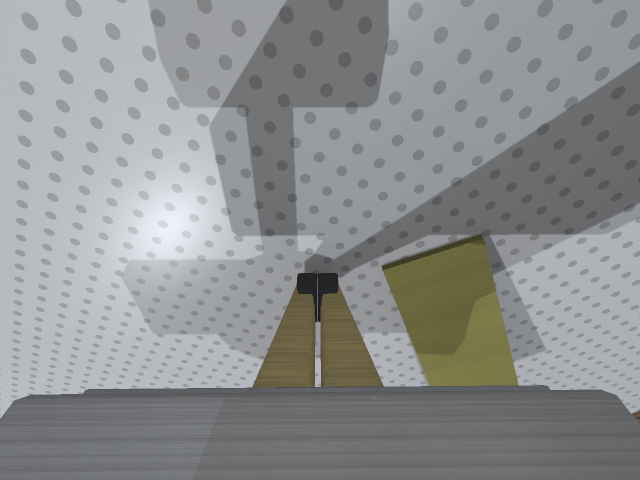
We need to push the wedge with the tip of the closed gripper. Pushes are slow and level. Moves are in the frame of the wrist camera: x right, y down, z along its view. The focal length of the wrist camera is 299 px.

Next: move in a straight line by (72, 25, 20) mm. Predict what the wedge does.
It slides, and turns clockwise by about 35° (seen from above).

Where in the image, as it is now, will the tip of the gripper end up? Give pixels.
(456, 323)

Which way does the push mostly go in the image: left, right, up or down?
right

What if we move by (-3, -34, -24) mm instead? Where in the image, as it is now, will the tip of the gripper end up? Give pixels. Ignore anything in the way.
(308, 197)
